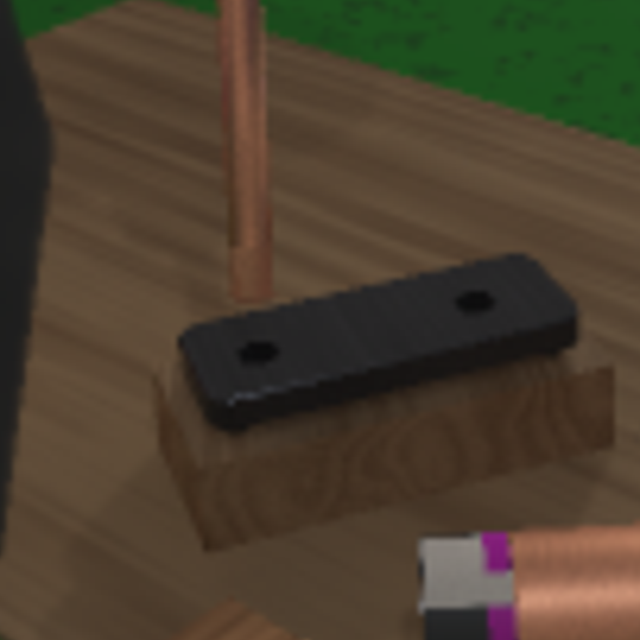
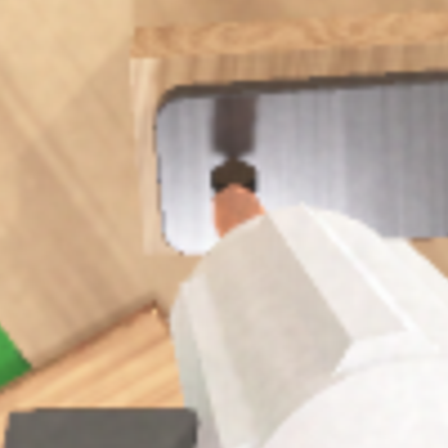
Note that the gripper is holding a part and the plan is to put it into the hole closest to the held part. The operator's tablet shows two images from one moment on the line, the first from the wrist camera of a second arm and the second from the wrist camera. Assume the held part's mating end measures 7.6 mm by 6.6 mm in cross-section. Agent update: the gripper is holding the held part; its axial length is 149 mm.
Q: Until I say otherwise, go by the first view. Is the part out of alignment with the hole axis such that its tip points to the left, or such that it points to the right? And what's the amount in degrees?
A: left, 1°
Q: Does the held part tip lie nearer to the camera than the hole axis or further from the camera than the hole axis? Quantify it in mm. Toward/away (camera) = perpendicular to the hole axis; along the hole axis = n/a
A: 0 mm
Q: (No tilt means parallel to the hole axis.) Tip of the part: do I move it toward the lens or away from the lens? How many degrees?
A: Away from the lens, 16°
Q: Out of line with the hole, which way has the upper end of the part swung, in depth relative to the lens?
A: Away from the lens
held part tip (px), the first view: (253, 299)
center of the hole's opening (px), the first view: (258, 352)
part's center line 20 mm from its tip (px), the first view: (248, 187)
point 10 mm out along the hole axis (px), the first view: (254, 303)
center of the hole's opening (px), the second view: (234, 180)
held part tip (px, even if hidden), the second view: (233, 208)
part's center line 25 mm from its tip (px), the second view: (248, 235)
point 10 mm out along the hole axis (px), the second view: (234, 206)
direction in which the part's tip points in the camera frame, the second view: [-0.16, -0.05, 0.99]
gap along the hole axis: 11 mm
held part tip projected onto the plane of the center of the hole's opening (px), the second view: (233, 181)
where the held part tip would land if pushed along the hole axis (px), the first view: (257, 353)
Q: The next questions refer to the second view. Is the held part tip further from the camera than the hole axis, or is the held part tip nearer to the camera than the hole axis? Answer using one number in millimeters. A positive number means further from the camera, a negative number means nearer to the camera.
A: 0
